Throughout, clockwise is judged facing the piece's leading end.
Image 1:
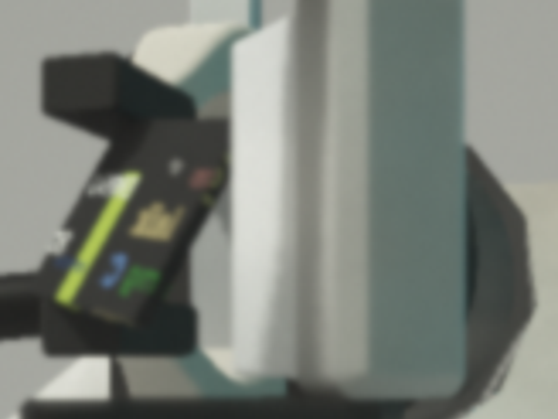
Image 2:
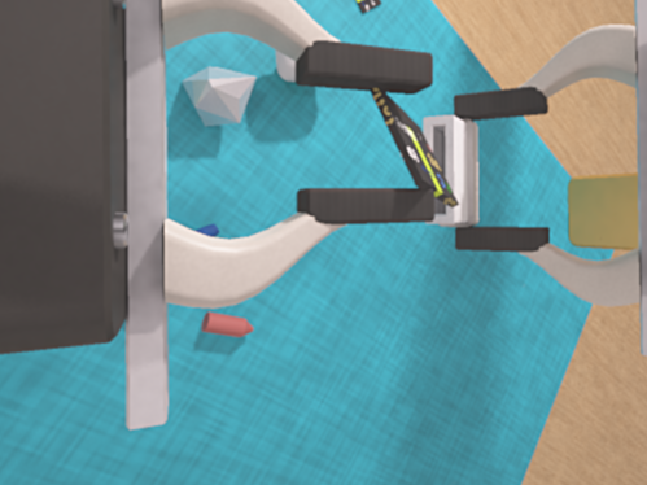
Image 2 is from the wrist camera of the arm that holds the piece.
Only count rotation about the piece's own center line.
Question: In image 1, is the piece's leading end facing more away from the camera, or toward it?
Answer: Toward

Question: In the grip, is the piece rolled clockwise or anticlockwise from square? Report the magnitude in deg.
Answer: Clockwise, 28°

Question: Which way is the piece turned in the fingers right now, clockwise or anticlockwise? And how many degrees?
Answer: Clockwise, 28°
